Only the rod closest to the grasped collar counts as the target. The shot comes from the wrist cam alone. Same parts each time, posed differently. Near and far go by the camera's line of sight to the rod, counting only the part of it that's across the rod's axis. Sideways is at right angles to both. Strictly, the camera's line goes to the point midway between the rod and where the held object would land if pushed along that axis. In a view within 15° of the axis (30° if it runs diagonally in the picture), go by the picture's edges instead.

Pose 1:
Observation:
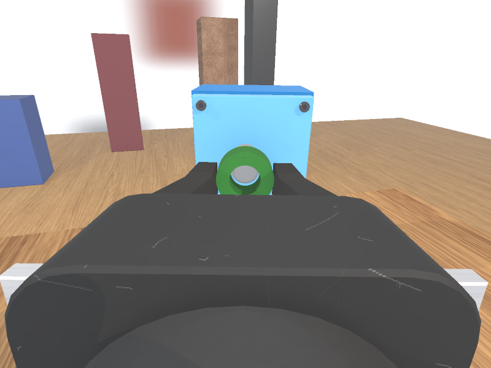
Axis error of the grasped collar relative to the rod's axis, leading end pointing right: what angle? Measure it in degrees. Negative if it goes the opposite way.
0
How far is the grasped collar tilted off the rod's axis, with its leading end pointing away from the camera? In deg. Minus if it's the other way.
+2
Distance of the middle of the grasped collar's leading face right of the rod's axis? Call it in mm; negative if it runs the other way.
0
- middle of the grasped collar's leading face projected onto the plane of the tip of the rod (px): (245, 171)
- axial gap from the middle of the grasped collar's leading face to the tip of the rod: 1 mm

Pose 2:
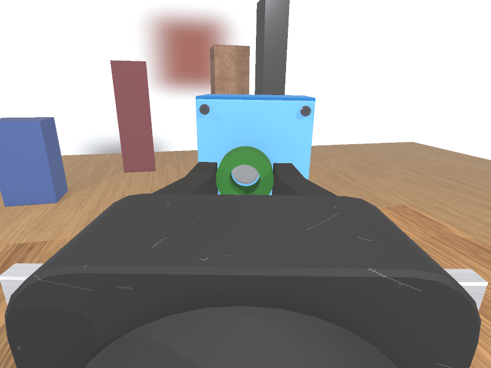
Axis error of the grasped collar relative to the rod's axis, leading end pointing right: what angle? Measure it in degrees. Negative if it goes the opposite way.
0
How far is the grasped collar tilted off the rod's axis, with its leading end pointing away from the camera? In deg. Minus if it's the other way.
0
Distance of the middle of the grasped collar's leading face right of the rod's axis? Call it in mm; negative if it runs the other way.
0
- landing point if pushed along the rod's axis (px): (245, 171)
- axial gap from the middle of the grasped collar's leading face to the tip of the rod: 2 mm

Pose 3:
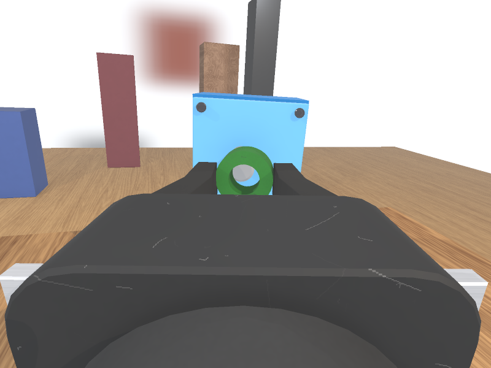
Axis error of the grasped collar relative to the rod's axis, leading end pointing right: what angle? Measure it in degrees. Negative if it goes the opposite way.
+7
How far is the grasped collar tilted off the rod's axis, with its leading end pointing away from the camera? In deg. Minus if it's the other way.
0
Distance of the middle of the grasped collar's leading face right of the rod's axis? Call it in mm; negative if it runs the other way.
+3
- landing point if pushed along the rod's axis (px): (246, 169)
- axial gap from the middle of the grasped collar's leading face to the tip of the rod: 6 mm

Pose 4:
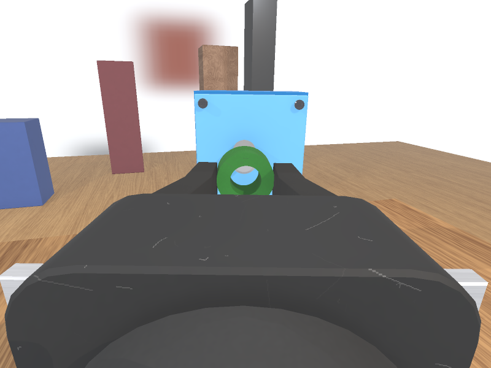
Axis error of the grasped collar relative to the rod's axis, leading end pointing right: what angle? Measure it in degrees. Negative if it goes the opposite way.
-4
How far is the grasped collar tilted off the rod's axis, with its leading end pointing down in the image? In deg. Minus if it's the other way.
-4
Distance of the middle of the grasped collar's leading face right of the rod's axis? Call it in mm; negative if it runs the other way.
0
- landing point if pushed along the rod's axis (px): (244, 166)
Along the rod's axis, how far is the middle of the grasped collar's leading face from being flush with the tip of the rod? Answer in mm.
Unclear from nearly end-on: roughly 3 to 21 mm. A side view would settle it.

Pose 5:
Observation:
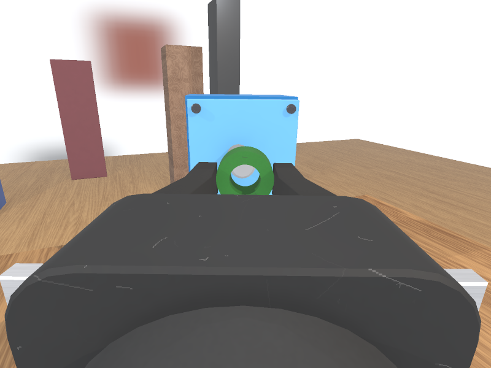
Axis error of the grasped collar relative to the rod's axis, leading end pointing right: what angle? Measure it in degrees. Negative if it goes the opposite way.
+6
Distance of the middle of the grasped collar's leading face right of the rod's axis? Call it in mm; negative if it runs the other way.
0
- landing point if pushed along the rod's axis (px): (242, 166)
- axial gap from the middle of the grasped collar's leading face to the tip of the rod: 12 mm

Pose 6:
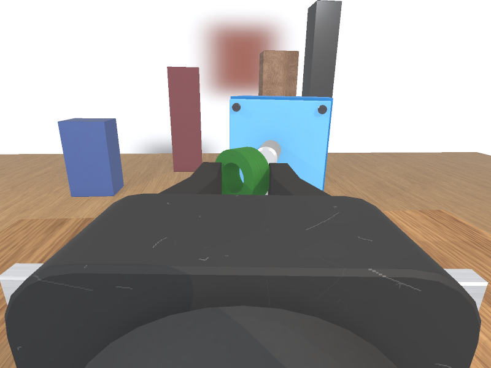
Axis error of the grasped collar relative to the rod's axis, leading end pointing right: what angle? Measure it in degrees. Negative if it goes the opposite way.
+31
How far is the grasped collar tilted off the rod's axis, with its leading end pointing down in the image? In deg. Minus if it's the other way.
+2
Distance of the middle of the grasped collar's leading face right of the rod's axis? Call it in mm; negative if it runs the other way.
-3
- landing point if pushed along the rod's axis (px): (260, 158)
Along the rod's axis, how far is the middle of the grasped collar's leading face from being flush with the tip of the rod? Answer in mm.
Unclear from nearly end-on: roughly 29 to 49 mm. A side view would settle it.

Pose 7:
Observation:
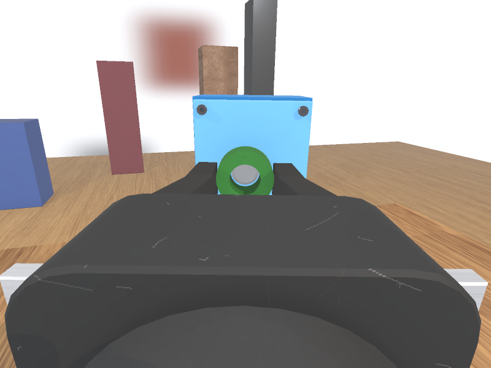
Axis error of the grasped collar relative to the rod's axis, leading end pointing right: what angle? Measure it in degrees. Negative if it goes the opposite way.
0
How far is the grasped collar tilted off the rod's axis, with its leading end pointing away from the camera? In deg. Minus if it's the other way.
0
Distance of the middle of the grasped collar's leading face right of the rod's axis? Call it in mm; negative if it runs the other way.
0
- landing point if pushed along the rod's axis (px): (245, 172)
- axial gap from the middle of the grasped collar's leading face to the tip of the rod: 1 mm

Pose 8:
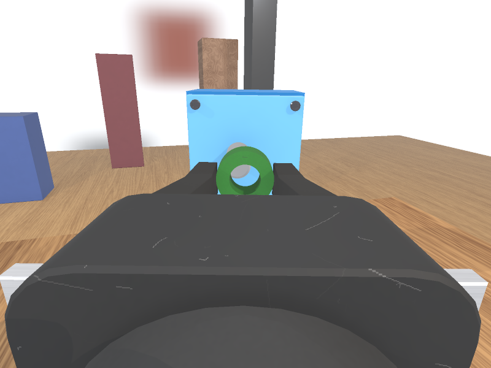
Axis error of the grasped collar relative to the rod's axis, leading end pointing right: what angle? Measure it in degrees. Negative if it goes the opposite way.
0
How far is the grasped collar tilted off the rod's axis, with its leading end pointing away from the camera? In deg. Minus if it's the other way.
+1
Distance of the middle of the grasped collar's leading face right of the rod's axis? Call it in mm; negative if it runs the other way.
+5
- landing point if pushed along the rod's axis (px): (245, 170)
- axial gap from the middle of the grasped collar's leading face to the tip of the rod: 5 mm
